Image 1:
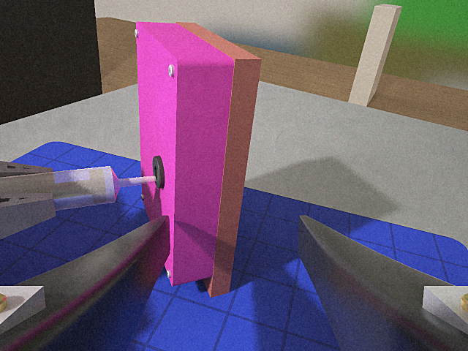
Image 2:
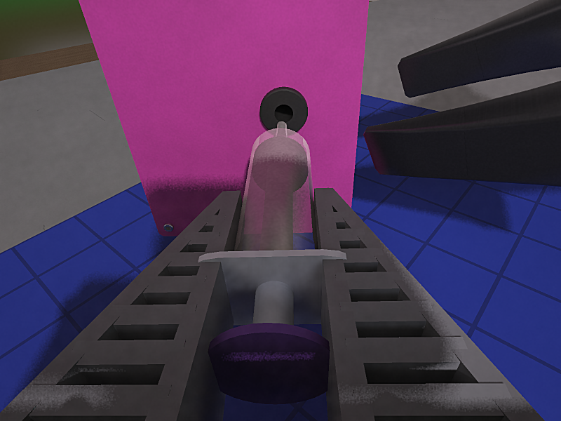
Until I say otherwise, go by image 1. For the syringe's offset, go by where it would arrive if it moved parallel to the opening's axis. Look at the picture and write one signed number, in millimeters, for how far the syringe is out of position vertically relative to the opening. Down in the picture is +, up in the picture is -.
+3.2 mm
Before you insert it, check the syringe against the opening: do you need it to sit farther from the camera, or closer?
Closer
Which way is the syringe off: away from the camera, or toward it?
away
